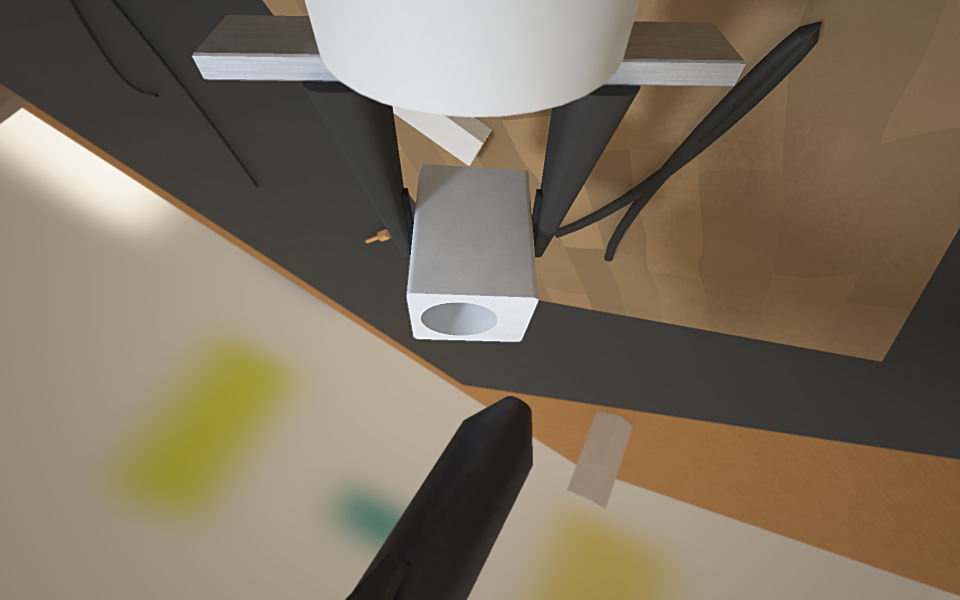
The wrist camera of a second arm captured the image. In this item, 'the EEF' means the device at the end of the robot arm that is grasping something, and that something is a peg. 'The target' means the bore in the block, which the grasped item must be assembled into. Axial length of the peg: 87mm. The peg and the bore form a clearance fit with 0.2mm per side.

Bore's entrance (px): [459, 320]
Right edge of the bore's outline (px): [497, 320]
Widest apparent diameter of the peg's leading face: 31 px
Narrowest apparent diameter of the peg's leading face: 13 px
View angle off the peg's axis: 65°
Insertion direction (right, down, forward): [0.00, -0.88, 0.47]
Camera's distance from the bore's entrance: 14.6 cm
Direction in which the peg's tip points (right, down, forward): [0.51, -0.65, 0.57]
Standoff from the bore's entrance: 27 mm
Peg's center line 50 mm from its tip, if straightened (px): [525, 573]
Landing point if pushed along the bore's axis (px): [515, 335]
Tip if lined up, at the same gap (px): [457, 395]
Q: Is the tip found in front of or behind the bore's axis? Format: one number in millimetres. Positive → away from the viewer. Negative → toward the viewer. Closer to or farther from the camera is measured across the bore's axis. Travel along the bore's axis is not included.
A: 15
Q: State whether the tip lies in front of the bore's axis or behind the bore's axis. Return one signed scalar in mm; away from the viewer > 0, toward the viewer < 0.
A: 15
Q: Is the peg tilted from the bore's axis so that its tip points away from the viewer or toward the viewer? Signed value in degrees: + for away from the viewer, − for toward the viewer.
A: 14
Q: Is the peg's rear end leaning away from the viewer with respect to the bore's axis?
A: No
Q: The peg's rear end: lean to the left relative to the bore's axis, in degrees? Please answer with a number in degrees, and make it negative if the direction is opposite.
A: 30
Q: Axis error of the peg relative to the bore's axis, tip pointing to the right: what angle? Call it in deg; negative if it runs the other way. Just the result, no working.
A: 30
